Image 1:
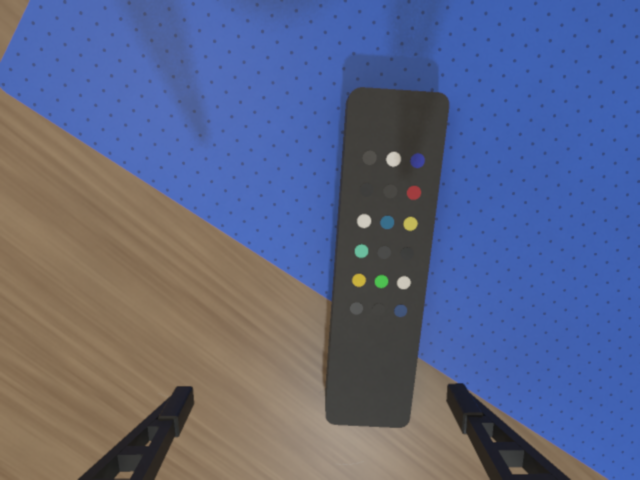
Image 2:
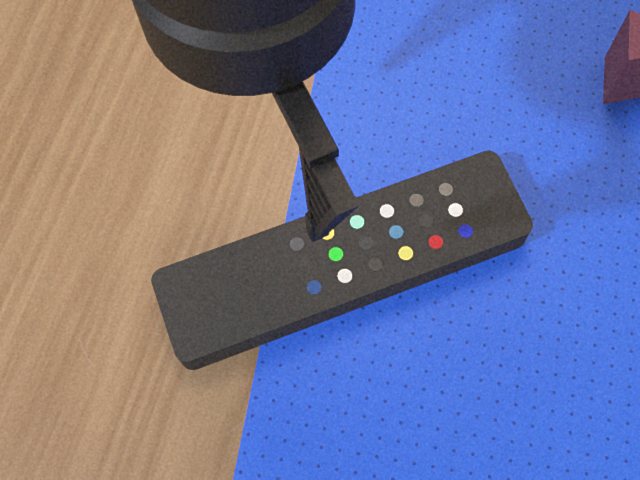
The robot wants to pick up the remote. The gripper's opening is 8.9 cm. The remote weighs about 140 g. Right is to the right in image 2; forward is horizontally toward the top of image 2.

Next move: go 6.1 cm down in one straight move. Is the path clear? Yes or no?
Yes
